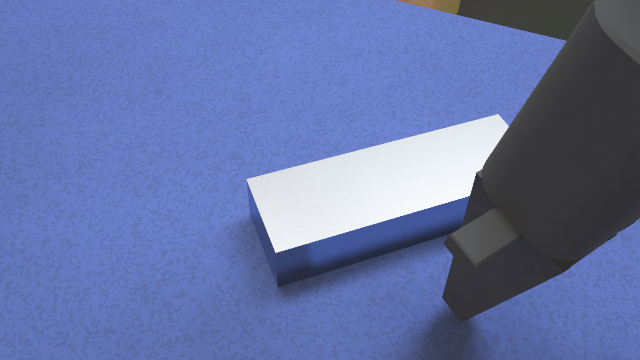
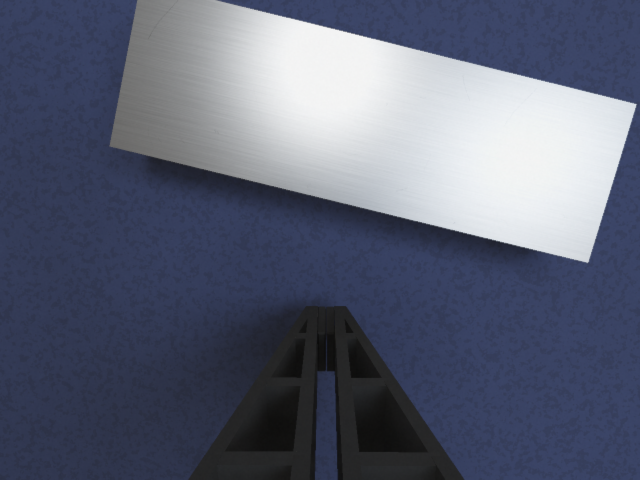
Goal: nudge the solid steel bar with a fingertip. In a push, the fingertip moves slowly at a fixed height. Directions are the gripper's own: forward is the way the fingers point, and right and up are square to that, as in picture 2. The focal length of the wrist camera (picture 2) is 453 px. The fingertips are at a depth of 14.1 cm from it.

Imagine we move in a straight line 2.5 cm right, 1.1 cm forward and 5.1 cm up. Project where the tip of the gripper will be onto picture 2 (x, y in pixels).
[409, 153]

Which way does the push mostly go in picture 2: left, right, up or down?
up

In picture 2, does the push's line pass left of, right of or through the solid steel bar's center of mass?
Right of it

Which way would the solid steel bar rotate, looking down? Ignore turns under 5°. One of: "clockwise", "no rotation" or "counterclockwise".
counterclockwise

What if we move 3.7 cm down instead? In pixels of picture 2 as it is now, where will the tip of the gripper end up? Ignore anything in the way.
[326, 422]
